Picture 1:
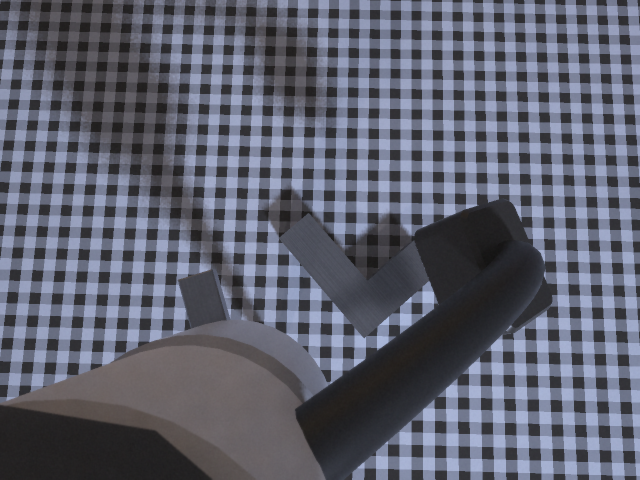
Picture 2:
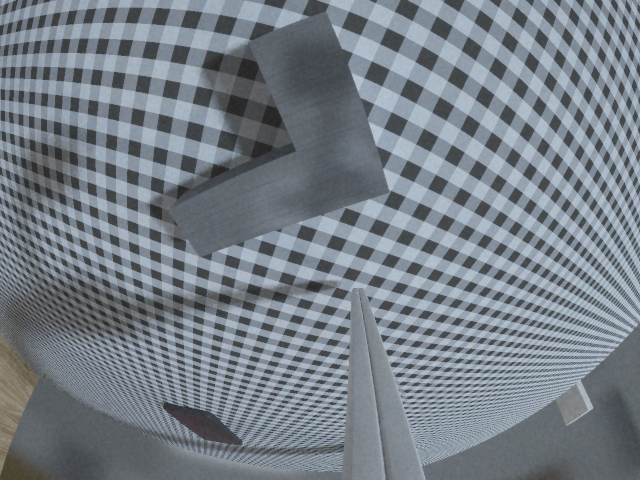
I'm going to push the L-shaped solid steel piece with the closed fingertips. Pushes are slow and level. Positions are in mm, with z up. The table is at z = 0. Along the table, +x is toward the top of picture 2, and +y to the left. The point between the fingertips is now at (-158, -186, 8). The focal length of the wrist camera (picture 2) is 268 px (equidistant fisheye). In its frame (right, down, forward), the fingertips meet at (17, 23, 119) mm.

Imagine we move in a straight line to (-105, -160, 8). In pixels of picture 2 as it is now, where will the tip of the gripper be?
(294, 179)

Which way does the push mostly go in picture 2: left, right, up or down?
up

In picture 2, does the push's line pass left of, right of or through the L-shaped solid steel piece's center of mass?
Through it

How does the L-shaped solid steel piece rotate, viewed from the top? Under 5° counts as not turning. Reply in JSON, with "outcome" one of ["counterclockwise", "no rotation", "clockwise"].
{"outcome": "no rotation"}
